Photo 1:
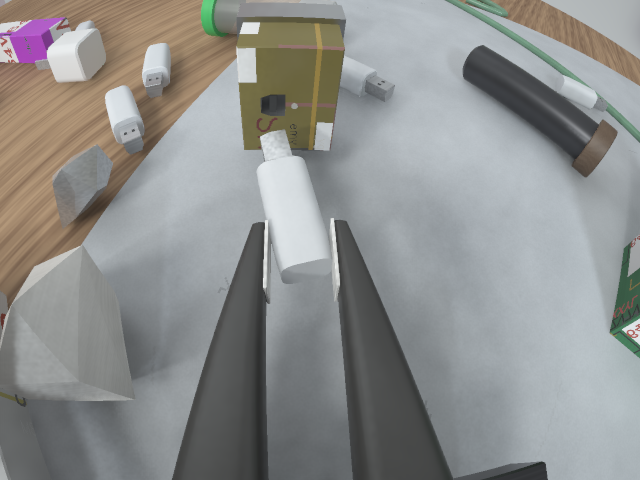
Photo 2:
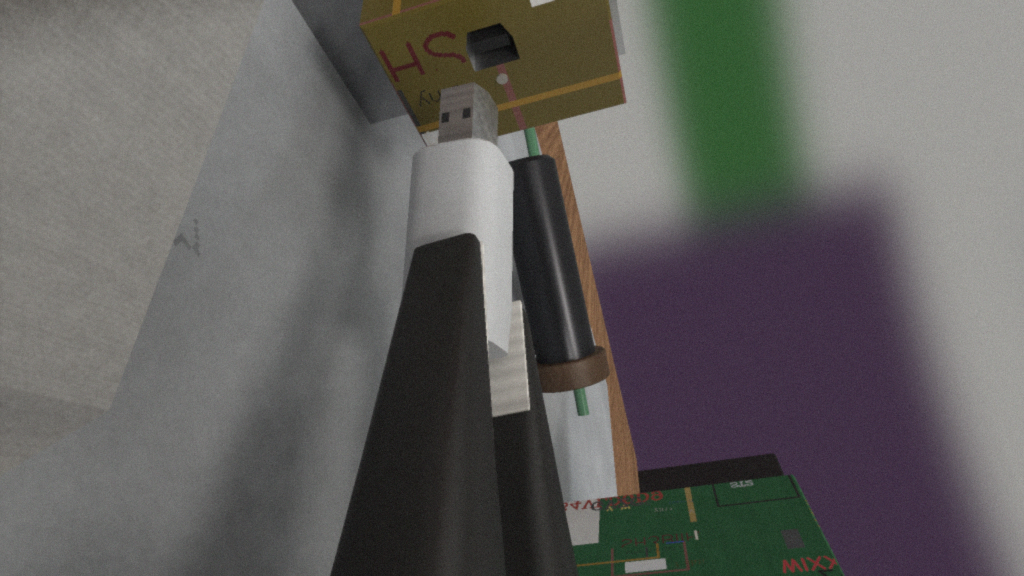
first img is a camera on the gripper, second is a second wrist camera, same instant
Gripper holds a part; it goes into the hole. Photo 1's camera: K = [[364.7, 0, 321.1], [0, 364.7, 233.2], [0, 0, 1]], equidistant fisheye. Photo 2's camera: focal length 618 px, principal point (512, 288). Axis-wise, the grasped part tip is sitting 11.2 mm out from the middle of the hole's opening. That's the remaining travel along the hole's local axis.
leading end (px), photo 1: (272, 140)
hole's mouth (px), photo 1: (273, 105)
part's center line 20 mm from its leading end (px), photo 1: (287, 196)
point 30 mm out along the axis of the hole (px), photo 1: (269, 176)
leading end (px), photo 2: (466, 98)
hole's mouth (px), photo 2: (490, 47)
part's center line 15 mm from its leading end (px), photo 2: (463, 180)
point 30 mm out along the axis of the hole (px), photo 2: (495, 175)
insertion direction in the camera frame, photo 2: [-0.04, -0.83, 0.56]
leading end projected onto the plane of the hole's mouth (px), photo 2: (466, 55)
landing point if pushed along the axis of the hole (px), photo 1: (274, 116)

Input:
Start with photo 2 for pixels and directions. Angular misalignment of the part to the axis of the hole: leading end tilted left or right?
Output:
right

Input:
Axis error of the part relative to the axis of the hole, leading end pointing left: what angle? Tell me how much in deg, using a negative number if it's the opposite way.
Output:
-3

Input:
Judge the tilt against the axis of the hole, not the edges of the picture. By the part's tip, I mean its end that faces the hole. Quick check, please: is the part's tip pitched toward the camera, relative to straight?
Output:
Yes

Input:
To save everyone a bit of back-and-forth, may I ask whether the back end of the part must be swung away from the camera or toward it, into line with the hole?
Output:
Toward

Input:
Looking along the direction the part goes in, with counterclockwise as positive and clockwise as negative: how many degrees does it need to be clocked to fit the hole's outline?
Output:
-3°

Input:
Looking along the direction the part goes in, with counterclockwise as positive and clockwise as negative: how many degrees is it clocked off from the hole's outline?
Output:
3°

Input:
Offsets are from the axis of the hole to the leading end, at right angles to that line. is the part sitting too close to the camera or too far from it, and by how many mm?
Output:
too far from the camera, 1.6 mm

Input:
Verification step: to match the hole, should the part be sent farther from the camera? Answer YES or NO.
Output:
NO
